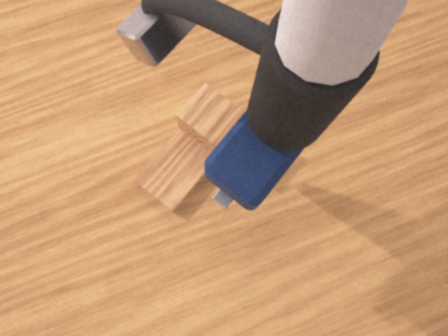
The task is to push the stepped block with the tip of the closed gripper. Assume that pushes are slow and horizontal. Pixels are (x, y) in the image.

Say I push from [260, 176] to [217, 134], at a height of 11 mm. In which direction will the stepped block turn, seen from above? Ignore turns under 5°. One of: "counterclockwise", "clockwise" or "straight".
counterclockwise
